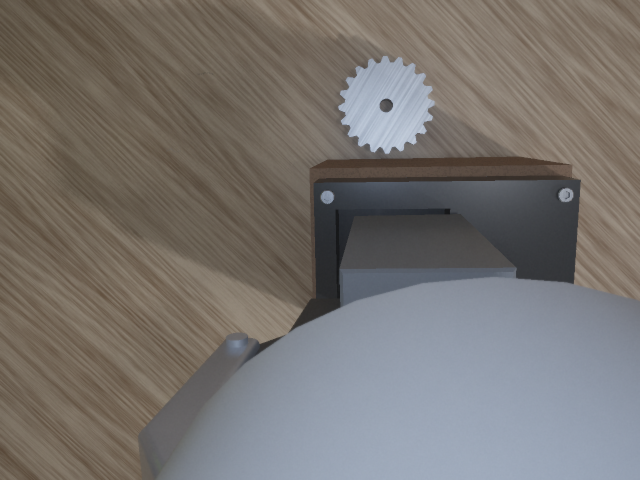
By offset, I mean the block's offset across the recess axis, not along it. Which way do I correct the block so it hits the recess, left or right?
left
